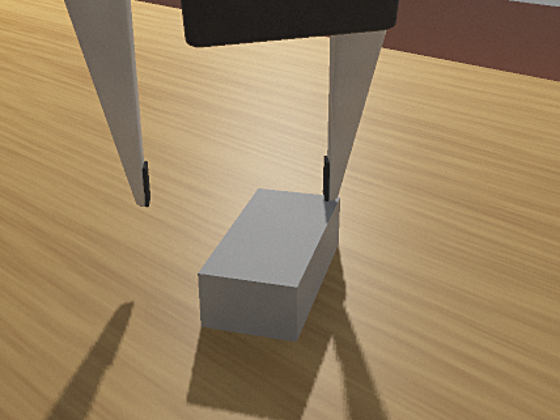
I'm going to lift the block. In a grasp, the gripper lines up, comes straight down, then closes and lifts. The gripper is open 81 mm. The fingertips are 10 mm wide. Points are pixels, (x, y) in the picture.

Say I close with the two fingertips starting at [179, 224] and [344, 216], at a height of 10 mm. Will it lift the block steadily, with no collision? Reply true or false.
false
